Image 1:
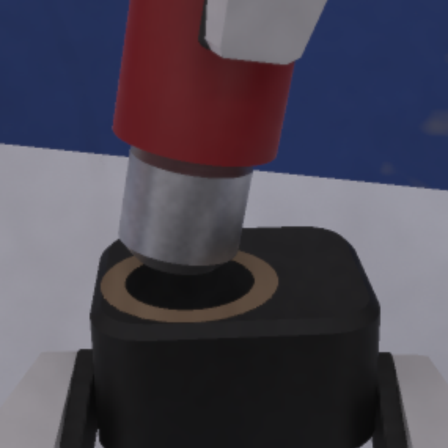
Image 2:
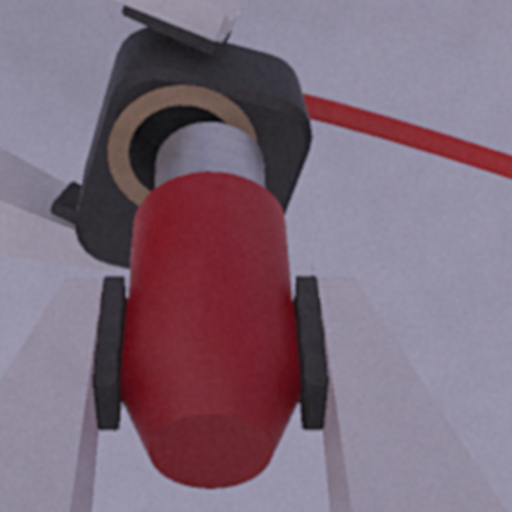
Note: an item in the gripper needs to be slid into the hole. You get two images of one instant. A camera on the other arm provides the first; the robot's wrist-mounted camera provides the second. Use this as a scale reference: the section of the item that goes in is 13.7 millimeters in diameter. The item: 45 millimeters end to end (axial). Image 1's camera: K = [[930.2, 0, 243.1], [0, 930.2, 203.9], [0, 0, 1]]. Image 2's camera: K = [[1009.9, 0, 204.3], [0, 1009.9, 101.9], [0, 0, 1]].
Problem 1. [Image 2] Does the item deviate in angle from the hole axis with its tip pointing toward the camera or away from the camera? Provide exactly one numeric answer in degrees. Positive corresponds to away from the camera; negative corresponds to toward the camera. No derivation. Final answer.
-11

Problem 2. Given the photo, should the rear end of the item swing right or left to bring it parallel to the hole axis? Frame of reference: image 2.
right

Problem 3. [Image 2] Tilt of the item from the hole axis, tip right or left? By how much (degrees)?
2° right
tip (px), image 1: (175, 257)
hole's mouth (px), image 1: (189, 280)
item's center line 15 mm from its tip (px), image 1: (196, 131)
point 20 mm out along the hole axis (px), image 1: (184, 106)
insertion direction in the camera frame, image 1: [0.01, 0.94, 0.35]
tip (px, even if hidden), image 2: (209, 155)
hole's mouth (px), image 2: (182, 153)
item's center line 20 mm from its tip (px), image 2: (210, 265)
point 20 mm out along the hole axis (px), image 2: (183, 237)
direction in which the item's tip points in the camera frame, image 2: [0.00, -0.59, 0.81]
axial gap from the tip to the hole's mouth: 0.002 m
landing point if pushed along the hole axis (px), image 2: (209, 149)
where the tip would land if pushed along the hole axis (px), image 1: (176, 269)

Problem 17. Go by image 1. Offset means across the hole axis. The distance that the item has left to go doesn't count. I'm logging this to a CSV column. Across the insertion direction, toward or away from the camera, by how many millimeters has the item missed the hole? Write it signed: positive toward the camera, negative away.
-3

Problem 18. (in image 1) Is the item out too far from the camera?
Yes
